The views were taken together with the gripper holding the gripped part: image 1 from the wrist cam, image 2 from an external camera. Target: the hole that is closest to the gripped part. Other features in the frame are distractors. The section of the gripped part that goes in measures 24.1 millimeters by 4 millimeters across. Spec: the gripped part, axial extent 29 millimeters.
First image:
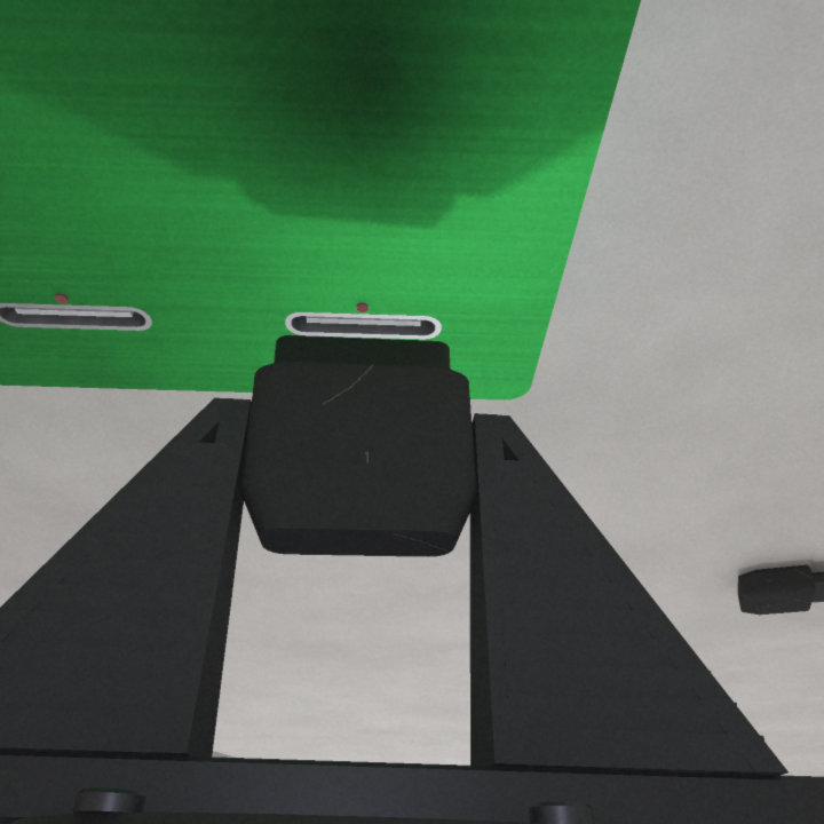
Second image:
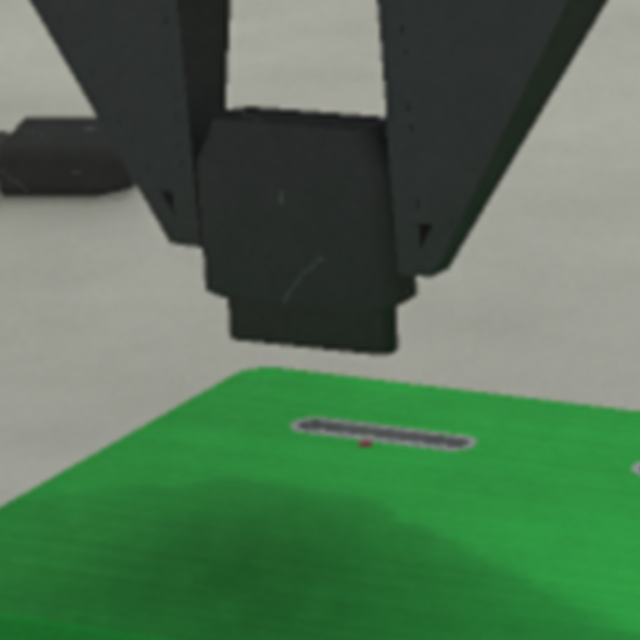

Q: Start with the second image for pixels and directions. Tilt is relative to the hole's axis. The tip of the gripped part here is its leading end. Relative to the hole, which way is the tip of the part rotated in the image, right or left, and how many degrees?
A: Right, 2 degrees
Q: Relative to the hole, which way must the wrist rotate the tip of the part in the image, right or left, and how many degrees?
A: Left, 2 degrees
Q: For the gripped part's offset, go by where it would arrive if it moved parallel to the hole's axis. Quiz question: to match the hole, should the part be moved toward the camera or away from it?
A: Away from it
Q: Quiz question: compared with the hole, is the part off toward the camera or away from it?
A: Toward it
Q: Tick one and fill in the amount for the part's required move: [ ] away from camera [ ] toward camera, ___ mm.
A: Away from camera, 14.0 mm
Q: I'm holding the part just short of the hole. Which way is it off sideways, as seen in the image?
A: Left.
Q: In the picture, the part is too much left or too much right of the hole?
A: Too much left
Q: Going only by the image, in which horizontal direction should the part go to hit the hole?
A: Rightward
